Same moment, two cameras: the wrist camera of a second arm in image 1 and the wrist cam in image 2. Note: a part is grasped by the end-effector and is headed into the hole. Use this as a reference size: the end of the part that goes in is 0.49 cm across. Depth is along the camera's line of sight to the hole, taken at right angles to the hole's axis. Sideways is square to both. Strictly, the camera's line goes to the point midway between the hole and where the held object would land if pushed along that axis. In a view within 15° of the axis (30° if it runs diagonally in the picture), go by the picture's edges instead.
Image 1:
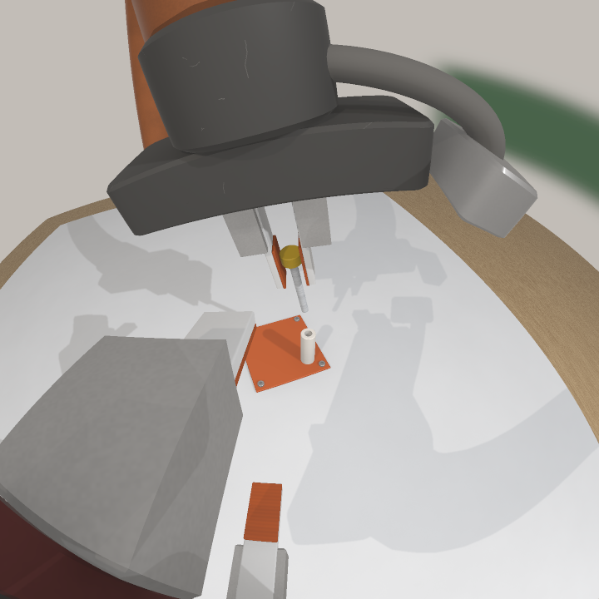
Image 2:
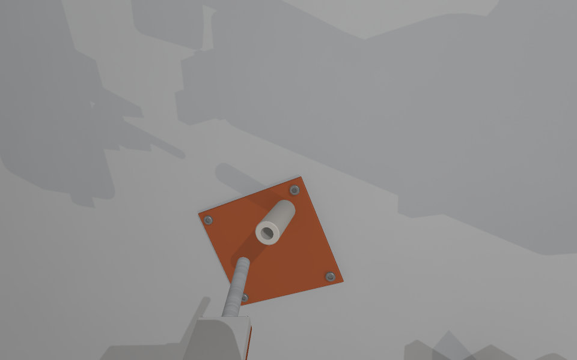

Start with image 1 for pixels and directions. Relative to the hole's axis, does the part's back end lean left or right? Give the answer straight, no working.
left
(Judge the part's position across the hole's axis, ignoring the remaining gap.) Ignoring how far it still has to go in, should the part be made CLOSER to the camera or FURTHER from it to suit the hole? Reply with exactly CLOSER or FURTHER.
CLOSER
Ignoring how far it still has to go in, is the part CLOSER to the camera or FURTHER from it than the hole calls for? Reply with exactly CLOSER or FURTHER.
FURTHER
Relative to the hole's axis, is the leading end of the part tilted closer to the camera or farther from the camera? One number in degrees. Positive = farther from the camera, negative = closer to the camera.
+12
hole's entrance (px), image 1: [308, 333]
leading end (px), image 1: [305, 309]
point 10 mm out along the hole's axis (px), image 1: [308, 324]
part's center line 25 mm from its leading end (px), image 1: [299, 287]
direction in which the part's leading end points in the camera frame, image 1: [0.16, 0.59, 0.79]
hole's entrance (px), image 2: [267, 233]
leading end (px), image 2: [243, 262]
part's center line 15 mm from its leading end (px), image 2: [236, 290]
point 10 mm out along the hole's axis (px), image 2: [259, 243]
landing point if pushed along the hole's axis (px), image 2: [261, 238]
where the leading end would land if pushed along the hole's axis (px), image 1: [304, 331]
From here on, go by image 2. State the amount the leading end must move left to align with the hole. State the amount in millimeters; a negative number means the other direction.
-0.4
